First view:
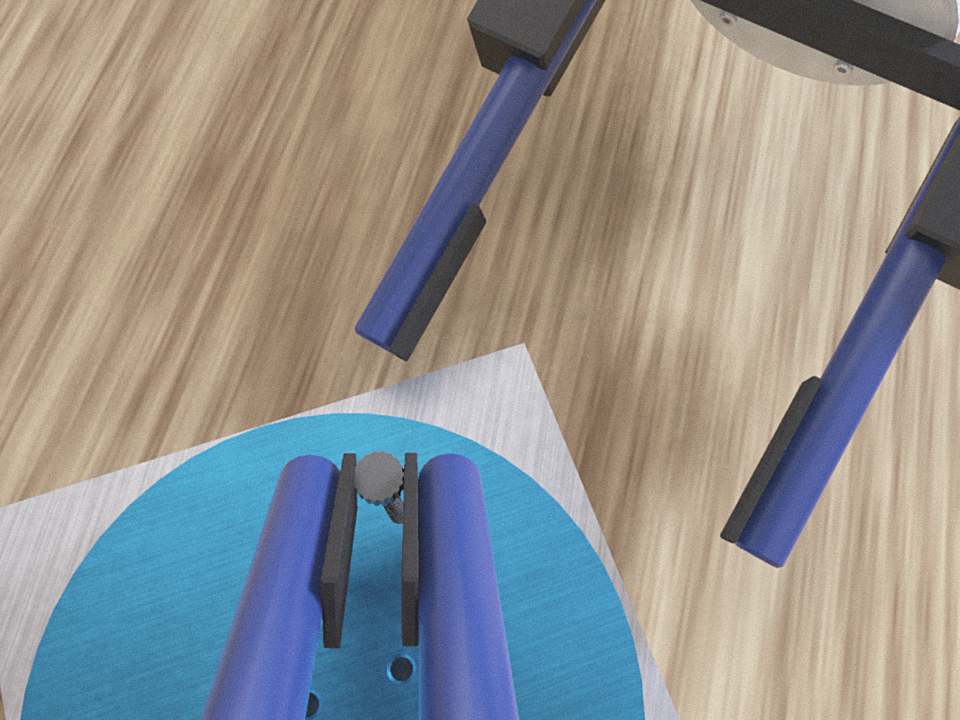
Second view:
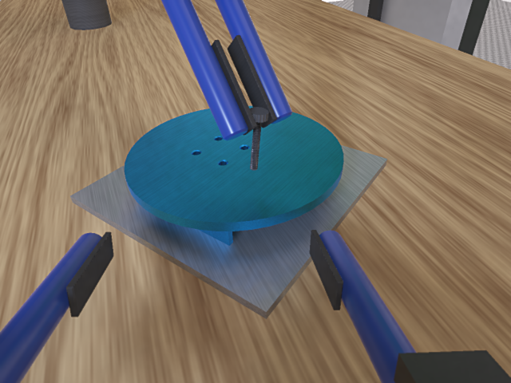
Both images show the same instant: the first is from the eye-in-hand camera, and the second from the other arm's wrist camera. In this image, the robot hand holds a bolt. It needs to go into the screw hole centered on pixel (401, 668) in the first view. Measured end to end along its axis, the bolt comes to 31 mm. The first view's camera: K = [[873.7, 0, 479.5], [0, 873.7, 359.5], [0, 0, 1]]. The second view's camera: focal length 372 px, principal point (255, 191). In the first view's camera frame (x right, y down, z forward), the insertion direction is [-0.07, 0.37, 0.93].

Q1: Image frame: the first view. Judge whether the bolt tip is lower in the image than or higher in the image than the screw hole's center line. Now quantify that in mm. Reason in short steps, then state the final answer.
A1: Lower end at (399, 515), screw hole at (401, 668)
Gap along the axis ≈ 11.8 mm
Pushed straight in, it lands at (400, 526)
Its miss has a component of 142.4 px up in the image
Scale that way ≈ 4.64 px/mm
Offset = 142.4 / 4.64 = 30.7 mm
So: higher, 30.7 mm

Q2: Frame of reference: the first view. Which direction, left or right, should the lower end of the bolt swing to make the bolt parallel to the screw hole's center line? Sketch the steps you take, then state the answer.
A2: Lower end at (399, 515)
30 mm back along its center line: (378, 477)
If it were straight, that would be at (396, 481)
The difference has a component of 17.5 px left
At about 5.45 px/mm, that's 17.5 / 5.45 = 3.2 mm
Its back end leans asin(3.2 / 30) = 6° that way, so its lower end points right
So: left

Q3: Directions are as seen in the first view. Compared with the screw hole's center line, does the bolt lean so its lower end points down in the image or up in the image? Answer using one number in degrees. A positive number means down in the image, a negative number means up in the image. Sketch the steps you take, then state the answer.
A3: Lower end at (399, 515)
30 mm back along its center line: (378, 477)
If it were straight, that would be at (396, 481)
The difference has a component of 4.0 px up in the image
At about 5.31 px/mm, that's 4.0 / 5.31 = 0.8 mm
Its back end leans asin(0.8 / 30) = 2° that way, so its lower end points down in the image
So: 2
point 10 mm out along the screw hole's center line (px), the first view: (400, 666)
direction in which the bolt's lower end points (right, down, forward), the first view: [0.04, 0.40, 0.92]
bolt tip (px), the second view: (253, 168)
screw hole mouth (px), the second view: (222, 162)
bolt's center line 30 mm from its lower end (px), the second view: (258, 113)
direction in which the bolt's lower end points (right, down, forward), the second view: [-0.08, 0.82, 0.57]
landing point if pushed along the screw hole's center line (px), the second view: (254, 187)

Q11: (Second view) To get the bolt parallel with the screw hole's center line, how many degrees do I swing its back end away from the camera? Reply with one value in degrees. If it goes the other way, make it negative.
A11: -2
